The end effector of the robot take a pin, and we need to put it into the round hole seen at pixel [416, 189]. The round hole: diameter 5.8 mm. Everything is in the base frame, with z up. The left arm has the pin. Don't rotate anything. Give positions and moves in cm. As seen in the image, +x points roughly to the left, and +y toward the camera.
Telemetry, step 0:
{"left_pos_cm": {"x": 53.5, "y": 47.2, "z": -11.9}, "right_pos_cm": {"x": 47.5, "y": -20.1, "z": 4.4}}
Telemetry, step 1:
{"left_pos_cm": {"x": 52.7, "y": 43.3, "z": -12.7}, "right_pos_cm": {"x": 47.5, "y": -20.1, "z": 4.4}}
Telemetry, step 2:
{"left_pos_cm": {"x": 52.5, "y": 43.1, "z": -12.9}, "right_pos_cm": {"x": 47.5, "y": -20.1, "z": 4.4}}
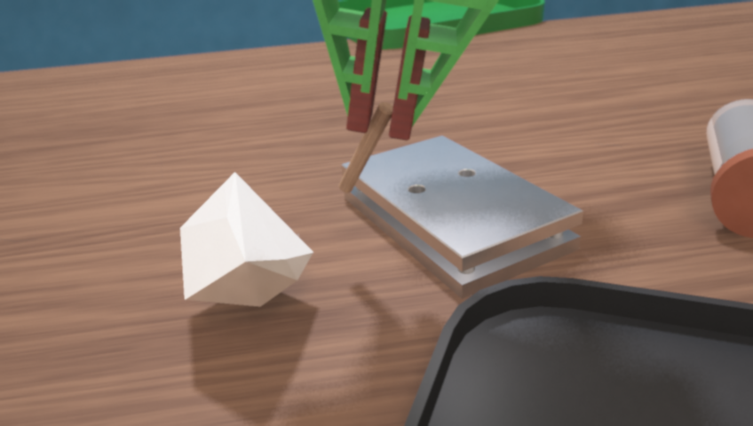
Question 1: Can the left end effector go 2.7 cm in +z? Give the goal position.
{"x": 52.5, "y": 43.1, "z": -10.2}
